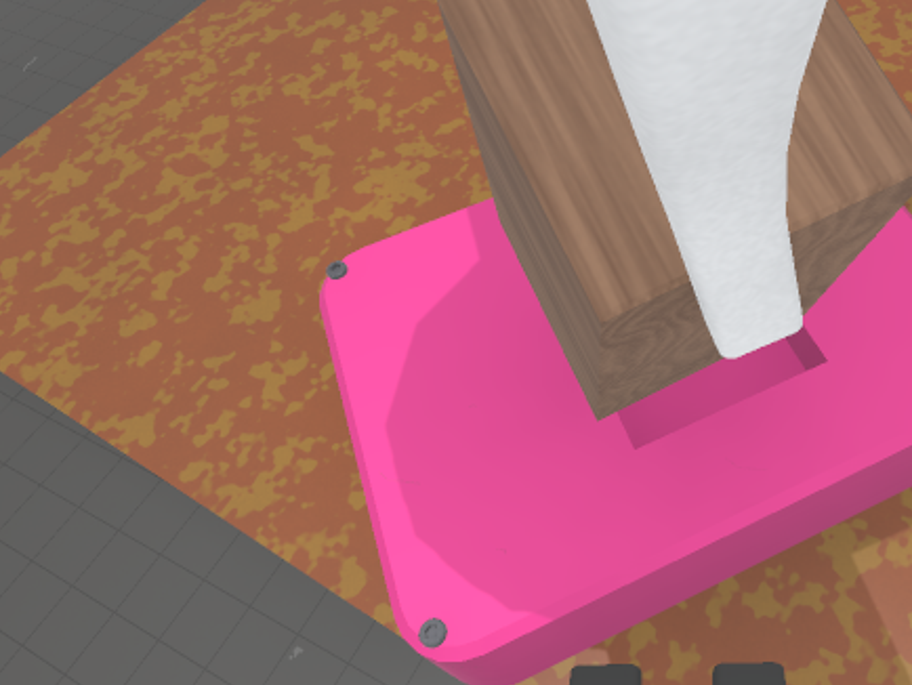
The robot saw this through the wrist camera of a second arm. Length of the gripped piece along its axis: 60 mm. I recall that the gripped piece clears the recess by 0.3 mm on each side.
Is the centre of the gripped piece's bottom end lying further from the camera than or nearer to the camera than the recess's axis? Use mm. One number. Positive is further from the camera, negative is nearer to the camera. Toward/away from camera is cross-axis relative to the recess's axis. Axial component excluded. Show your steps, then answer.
Leading end at (648, 272), recess at (687, 323)
Gap along the axis ≈ 19.2 mm
Pushed straight in, it lands at (659, 334)
Its miss has a component of 6.5 px nearer to the camera
Scale that way ≈ 4.61 px/mm
Offset = 6.5 / 4.61 = 1.4 mm
Answer: -1.4
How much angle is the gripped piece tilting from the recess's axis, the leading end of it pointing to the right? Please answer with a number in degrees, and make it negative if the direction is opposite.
-7
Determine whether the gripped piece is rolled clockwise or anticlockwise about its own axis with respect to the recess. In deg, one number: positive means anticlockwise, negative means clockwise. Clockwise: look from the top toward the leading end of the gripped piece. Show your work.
Across its leading end, its midline runs from (551, 317) to (741, 229)
Matched to the recess, that would run from (548, 312) to (743, 234)
So it's rolled about 3° anticlockwise
Answer: 3
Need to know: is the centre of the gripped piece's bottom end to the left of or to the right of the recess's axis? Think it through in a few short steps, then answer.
Leading end at (648, 272), recess at (687, 323)
Gap along the axis ≈ 19.2 mm
Pushed straight in, it lands at (659, 334)
Its miss has a component of 28.7 px to the left
Scale that way ≈ 5.46 px/mm
Offset = 28.7 / 5.46 = 5.3 mm
Answer: Left
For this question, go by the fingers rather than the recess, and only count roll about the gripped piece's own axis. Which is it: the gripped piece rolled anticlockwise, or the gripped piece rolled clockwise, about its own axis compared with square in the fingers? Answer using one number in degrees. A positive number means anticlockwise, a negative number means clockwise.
9
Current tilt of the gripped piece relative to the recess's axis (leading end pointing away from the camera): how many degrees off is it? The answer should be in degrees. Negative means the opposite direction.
19
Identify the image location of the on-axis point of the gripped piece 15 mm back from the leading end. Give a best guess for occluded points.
(655, 240)
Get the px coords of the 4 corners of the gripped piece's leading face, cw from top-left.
(505, 225), (692, 144), (792, 319), (599, 416)
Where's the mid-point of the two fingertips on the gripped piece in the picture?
(673, 162)
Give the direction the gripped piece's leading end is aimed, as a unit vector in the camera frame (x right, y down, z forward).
[-0.09, 0.31, 0.95]
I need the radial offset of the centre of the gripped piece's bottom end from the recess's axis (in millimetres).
5.5 mm
